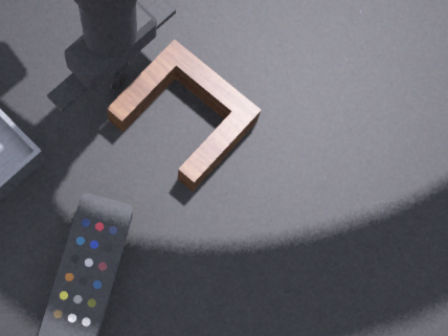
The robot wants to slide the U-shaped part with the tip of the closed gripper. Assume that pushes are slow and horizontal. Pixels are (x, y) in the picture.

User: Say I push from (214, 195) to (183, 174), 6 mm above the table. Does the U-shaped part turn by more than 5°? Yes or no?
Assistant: Yes

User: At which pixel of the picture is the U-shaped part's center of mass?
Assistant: (190, 107)
